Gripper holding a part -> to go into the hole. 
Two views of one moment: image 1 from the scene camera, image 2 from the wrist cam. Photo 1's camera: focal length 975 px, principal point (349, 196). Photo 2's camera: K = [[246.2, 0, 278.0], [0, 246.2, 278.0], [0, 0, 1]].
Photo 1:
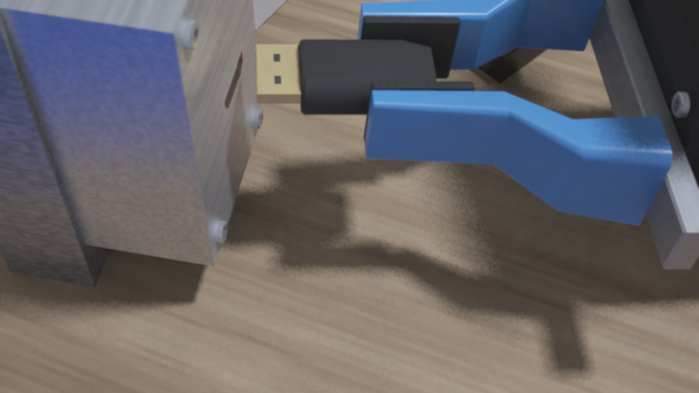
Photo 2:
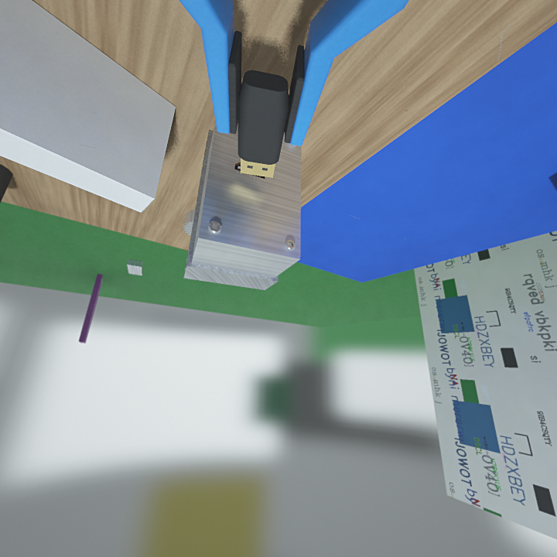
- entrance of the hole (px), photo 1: (234, 82)
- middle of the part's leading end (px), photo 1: (255, 76)
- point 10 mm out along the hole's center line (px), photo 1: (281, 89)
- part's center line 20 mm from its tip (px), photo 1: (354, 76)
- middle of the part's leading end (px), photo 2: (257, 171)
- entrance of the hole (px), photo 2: (250, 169)
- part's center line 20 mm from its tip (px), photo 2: (261, 129)
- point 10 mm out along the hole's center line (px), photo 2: (257, 154)
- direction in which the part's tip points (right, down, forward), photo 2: [-0.16, 0.36, 0.92]
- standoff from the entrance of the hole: 5.3 mm
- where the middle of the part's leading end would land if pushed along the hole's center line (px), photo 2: (253, 179)
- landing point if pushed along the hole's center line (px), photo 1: (230, 72)
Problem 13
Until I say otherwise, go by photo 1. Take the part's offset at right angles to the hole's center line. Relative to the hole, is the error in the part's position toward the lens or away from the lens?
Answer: Toward the lens
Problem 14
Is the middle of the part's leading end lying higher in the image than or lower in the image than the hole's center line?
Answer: higher
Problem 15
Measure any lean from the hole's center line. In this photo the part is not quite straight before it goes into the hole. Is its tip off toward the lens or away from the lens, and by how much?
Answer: Toward the lens, 13°
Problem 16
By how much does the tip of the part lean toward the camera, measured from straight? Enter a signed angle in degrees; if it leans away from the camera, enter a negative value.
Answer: 13°
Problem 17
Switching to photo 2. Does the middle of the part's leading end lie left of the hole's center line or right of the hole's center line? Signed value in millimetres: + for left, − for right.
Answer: -2.9
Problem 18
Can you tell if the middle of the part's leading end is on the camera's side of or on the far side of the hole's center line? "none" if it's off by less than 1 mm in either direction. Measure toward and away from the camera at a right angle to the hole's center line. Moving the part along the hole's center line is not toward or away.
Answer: camera's side
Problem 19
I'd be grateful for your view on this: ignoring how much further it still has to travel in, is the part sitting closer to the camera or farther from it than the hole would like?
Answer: closer
